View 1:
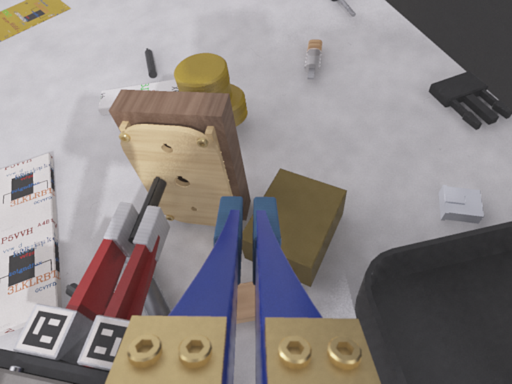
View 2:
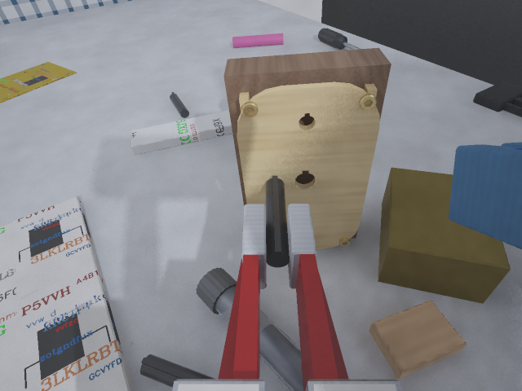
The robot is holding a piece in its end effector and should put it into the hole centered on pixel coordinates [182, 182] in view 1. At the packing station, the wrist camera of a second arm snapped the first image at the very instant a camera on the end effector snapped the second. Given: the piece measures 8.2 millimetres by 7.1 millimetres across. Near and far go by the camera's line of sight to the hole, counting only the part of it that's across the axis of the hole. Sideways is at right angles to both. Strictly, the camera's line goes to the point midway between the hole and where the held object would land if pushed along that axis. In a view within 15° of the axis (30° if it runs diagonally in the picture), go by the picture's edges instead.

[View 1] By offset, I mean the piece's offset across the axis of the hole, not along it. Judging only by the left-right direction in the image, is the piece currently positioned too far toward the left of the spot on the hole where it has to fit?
Yes
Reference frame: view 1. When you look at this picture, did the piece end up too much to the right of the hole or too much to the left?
left
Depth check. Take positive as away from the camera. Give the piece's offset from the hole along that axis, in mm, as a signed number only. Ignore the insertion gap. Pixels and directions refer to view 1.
+6
